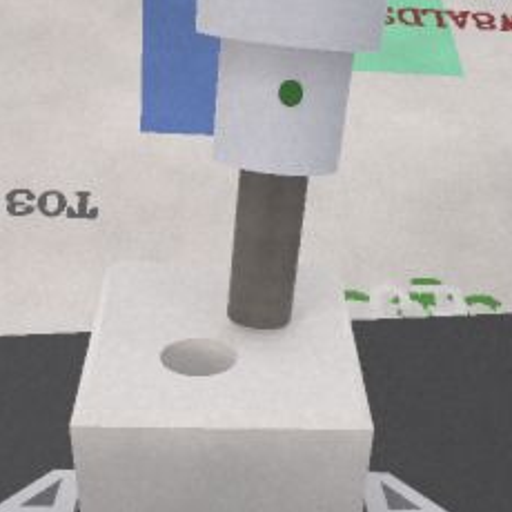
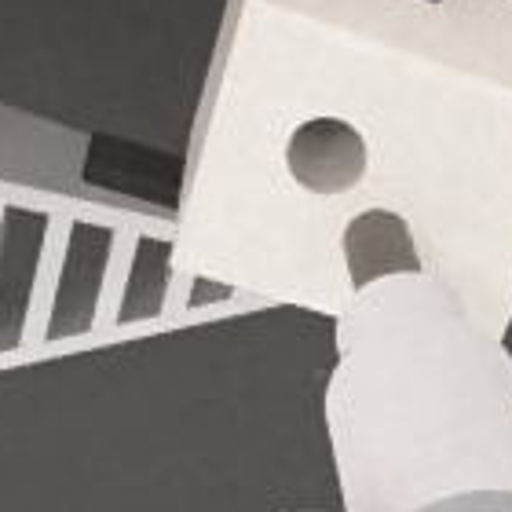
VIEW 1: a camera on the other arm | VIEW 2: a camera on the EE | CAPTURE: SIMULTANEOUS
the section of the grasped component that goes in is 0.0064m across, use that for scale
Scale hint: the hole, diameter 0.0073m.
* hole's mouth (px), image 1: [198, 356]
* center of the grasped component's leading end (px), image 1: [258, 319]
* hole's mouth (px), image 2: [326, 156]
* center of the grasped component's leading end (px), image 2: [375, 238]
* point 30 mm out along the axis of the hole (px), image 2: [332, 313]
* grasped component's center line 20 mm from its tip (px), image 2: [413, 366]
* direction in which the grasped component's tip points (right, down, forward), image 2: [-0.21, -0.69, 0.69]
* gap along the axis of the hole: 1 mm
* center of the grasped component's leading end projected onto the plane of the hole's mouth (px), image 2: [375, 235]
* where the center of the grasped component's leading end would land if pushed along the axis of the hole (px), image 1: [258, 324]

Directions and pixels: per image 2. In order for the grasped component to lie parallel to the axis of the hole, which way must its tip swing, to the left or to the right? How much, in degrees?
6 deg right

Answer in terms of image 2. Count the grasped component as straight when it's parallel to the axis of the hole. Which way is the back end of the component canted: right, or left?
It's canted right.

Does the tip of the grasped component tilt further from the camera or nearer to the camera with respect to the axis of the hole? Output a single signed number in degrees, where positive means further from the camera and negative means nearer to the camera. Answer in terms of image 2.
-7

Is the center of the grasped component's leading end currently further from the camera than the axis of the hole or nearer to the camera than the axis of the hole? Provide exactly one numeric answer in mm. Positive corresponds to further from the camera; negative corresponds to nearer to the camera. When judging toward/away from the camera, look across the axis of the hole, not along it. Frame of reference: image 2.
8

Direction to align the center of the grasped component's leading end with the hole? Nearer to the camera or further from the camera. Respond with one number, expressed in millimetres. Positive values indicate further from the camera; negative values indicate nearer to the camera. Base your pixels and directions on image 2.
-8

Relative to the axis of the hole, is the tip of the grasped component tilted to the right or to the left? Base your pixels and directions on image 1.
left

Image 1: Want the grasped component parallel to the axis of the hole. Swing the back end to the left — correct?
yes

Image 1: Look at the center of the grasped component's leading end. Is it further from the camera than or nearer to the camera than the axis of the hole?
further

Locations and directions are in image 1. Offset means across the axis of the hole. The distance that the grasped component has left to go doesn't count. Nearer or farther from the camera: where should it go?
nearer
